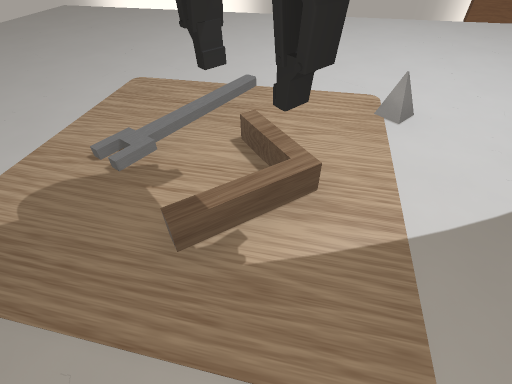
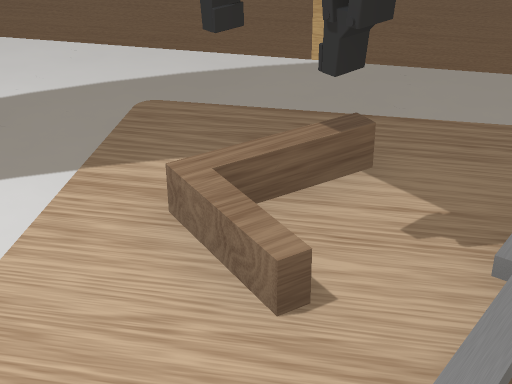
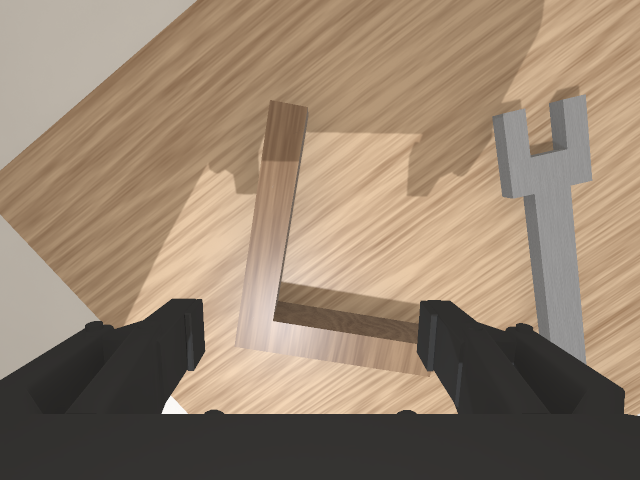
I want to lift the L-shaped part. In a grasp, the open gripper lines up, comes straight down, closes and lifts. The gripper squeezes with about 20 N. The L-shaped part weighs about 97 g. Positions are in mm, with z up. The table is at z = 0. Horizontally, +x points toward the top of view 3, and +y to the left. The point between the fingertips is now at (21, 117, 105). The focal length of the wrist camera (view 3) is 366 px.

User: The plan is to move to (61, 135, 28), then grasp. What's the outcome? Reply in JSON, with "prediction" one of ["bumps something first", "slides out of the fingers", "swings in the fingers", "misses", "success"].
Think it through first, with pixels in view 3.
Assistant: Open fingertips: (208, 201) and (352, 203)
Their height above the table: 28 mm
Way in: clear.
The fingers overlap it by 5 mm from their tips.
Width at the pads: 23 mm
Once gripped, the pads press on it head-on.
Weight: about 97 g
Center of mass: (305, 275), 49 mm horizontally from the middle of where it's gripped
The pads can hold that.
Answer: {"prediction": "success"}

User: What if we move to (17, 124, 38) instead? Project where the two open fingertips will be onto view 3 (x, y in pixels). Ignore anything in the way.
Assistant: (226, 281) and (371, 282)

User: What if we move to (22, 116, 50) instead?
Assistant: (235, 278) and (390, 279)

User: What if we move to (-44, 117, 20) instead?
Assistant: (249, 363) and (376, 363)

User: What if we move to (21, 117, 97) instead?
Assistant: (210, 316) and (412, 318)

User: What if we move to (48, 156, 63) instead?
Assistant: (145, 235) and (316, 237)

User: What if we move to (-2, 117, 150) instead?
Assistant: (162, 472) and (457, 472)

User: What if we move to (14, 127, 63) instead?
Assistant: (208, 302) and (372, 303)

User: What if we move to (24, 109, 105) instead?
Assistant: (223, 318) and (438, 320)
